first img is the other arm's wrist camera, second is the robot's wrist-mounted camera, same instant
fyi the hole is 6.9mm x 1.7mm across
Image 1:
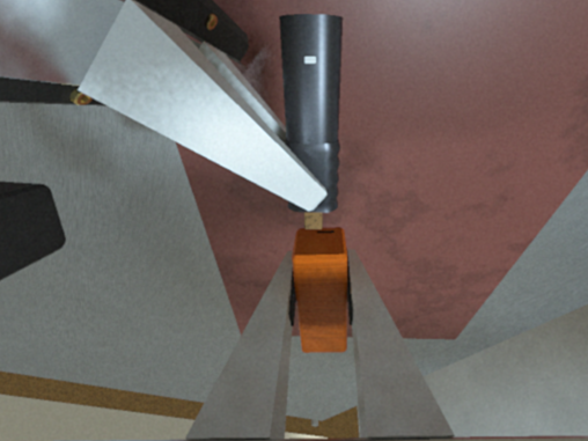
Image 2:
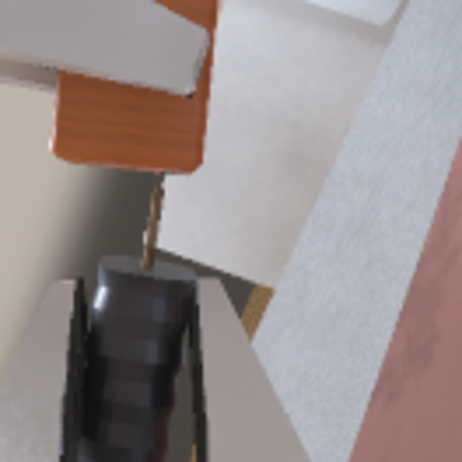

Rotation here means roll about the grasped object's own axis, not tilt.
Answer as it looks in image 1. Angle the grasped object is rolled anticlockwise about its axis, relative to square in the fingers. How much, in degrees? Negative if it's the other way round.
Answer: 0
